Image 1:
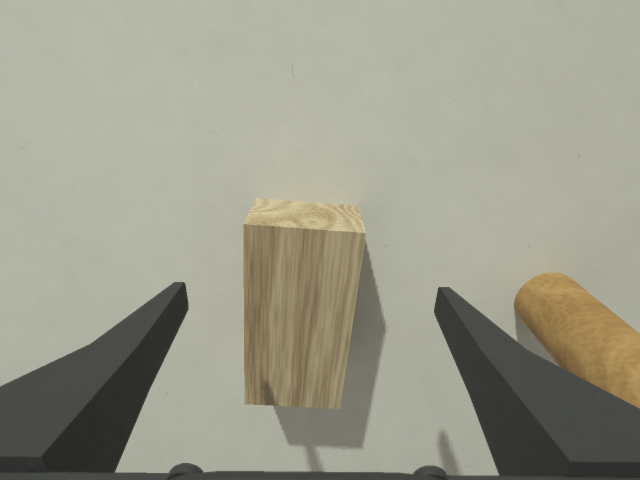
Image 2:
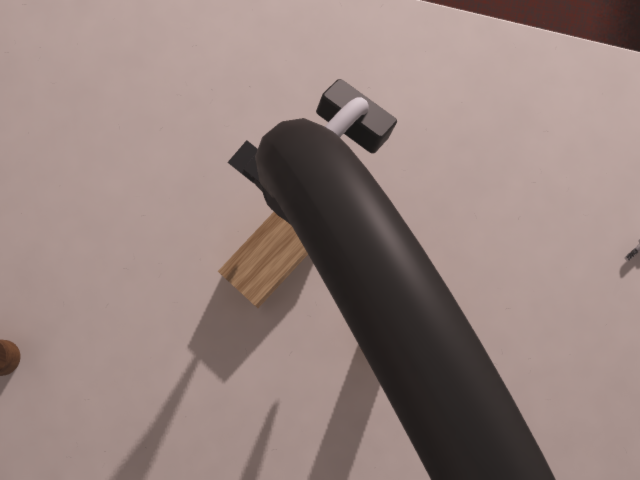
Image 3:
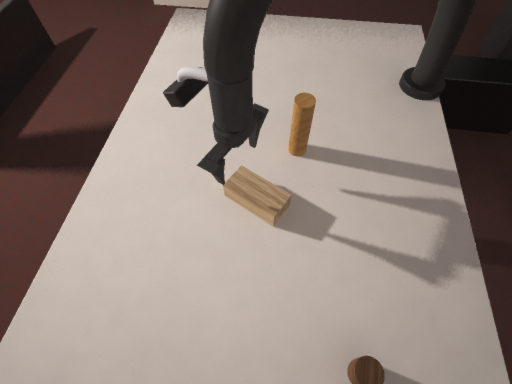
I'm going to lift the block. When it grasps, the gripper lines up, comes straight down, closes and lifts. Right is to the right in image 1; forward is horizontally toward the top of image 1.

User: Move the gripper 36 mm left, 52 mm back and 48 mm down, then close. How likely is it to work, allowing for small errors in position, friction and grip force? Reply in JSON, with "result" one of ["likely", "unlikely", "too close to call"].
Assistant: {"result": "unlikely"}

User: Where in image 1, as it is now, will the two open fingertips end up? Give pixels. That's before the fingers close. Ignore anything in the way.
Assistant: (162, 329) and (324, 331)

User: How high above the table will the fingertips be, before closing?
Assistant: 18 mm

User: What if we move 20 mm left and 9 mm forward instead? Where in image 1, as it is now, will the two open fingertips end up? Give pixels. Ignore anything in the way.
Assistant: (120, 270) and (378, 275)

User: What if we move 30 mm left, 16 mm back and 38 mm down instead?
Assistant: (153, 278) and (340, 281)
